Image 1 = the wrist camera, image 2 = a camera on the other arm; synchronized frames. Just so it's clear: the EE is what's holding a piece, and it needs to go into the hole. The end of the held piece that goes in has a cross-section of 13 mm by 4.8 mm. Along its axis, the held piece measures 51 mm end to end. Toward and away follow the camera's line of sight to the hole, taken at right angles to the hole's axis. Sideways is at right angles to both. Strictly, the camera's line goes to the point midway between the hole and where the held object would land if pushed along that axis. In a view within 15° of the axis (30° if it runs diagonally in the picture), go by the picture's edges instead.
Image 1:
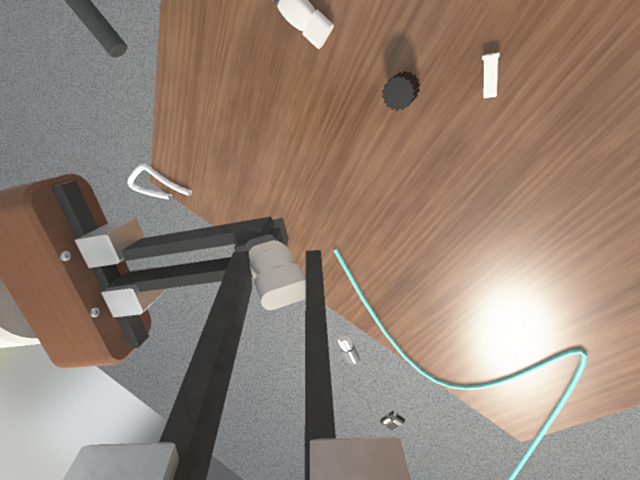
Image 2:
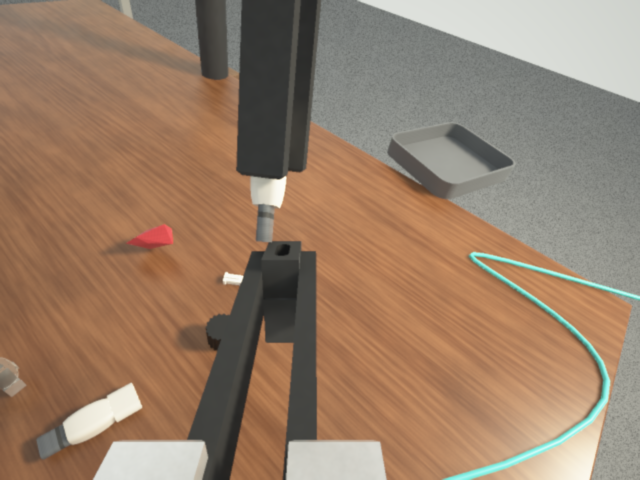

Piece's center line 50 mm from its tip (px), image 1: (287, 294)
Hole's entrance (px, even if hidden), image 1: (258, 255)

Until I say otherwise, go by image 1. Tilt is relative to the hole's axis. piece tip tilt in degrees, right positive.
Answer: -17

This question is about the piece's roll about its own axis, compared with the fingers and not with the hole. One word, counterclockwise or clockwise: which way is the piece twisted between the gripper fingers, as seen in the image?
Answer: counterclockwise

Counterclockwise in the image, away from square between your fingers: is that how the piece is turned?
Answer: Yes
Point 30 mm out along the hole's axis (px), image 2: (280, 167)
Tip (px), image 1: (260, 241)
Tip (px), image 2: (264, 241)
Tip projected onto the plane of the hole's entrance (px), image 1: (261, 240)
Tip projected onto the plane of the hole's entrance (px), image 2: (264, 247)
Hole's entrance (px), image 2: (282, 249)

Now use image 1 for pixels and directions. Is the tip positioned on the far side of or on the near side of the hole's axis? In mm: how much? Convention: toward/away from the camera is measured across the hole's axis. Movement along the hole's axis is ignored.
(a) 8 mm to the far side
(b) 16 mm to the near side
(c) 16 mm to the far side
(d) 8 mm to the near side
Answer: d
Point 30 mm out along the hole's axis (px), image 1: (247, 286)
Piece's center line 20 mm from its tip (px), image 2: (267, 188)

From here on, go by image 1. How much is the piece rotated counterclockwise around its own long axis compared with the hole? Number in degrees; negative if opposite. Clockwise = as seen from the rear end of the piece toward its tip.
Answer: -2

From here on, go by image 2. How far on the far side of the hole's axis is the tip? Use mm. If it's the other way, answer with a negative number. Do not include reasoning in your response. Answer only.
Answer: +4

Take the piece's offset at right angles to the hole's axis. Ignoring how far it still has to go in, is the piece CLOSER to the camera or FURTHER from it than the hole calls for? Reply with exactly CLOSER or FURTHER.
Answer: FURTHER
